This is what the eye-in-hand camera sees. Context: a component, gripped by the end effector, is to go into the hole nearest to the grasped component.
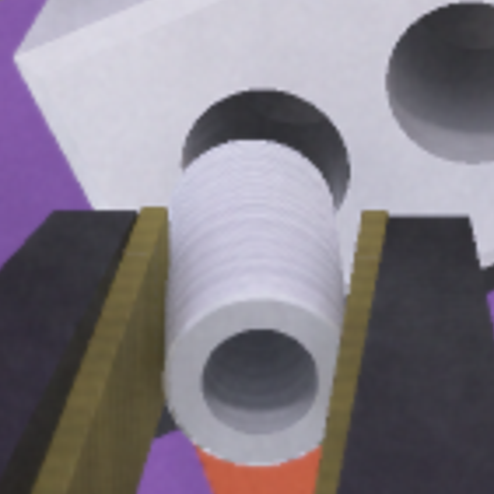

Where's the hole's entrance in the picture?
(265, 169)
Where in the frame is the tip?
(251, 217)
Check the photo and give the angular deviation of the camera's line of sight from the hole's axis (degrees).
21°
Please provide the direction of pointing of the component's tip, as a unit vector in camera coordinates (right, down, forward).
[-0.12, -0.38, 0.92]
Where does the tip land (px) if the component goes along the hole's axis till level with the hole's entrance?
(263, 172)
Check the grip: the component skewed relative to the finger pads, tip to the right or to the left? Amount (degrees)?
left, 7°
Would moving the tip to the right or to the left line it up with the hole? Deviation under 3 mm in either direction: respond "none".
none
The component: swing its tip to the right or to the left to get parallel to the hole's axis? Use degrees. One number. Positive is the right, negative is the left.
+7
